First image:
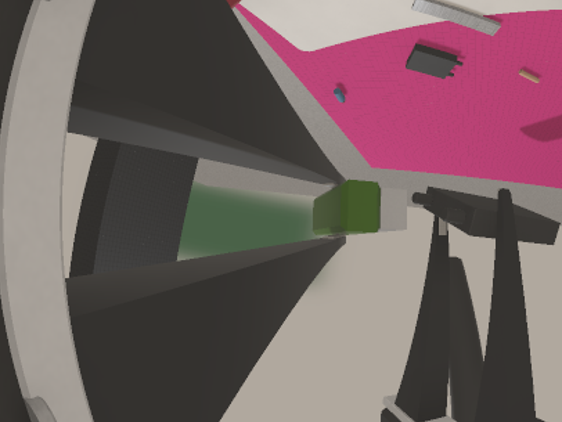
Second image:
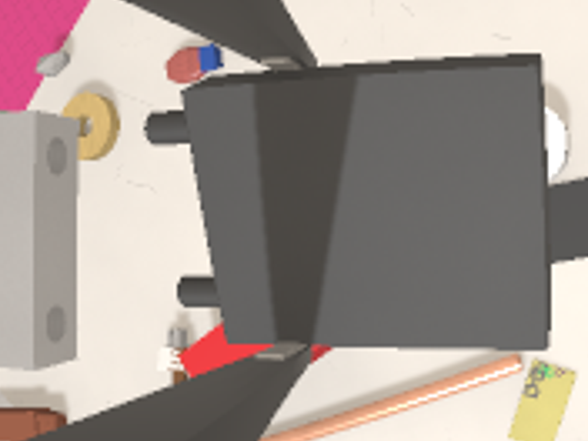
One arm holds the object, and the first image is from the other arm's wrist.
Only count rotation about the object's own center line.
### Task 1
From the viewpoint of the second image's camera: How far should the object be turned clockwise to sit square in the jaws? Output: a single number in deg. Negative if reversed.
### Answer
21

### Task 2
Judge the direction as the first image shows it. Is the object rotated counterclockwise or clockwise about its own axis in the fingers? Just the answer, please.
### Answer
Clockwise

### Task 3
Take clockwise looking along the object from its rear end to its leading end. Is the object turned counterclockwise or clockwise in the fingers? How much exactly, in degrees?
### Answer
Counterclockwise, 21°

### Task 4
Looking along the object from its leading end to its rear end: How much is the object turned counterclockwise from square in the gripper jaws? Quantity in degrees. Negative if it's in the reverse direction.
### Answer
-21
